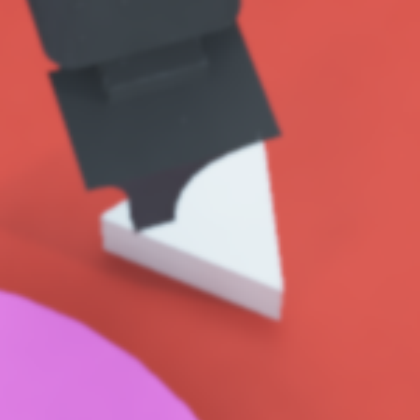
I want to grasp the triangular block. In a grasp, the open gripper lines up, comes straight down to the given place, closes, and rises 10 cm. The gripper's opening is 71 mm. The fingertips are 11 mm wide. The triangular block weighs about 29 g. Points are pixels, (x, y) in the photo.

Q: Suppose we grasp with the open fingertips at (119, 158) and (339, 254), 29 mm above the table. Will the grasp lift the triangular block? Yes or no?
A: No
